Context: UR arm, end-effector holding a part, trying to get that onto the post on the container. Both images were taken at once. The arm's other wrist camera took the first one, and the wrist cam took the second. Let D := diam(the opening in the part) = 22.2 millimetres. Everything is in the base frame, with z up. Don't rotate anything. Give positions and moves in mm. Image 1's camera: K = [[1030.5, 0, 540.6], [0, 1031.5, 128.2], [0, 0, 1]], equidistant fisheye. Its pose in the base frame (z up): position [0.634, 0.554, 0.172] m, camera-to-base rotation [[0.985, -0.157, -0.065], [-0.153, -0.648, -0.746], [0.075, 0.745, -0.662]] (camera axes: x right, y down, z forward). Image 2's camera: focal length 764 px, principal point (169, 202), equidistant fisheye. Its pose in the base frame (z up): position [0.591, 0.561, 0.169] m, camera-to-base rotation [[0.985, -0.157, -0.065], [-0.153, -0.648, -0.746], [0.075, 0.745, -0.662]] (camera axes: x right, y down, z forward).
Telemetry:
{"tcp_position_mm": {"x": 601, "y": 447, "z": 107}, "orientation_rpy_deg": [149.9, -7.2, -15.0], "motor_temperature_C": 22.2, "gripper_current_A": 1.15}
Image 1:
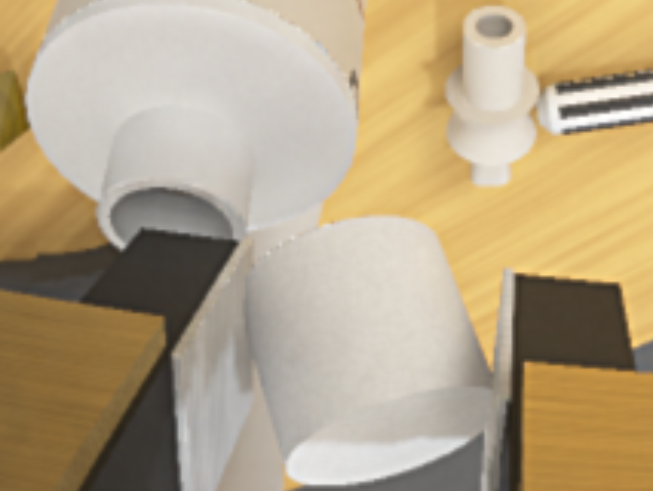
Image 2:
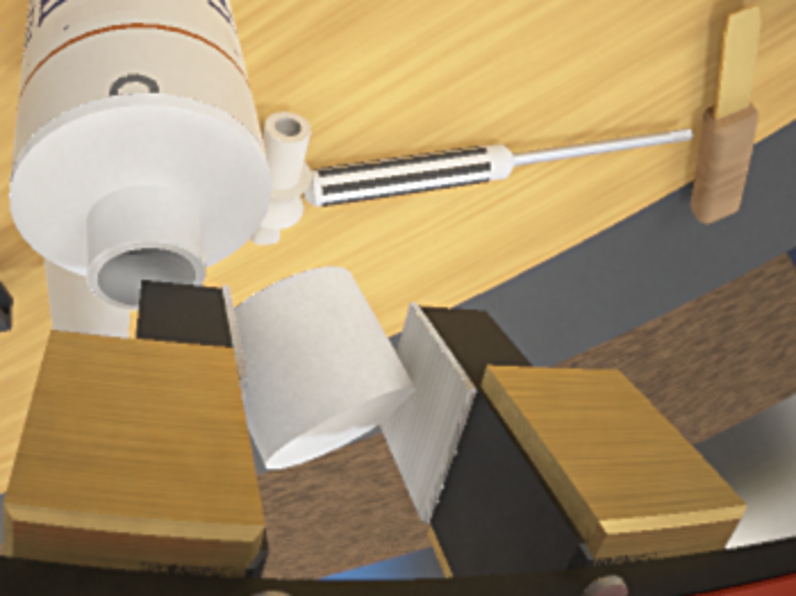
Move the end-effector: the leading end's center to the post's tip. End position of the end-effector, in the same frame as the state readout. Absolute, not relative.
{"x": 579, "y": 454, "z": 101}
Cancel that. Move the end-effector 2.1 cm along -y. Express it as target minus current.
{"x": 0, "y": -21, "z": 0}
